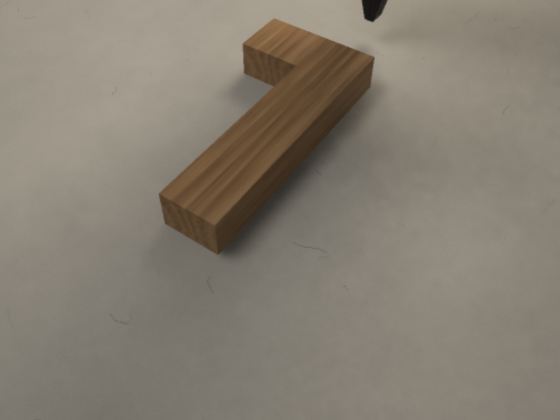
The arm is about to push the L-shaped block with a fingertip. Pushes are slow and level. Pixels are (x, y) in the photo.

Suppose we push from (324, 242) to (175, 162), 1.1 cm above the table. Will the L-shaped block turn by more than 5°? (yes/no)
yes
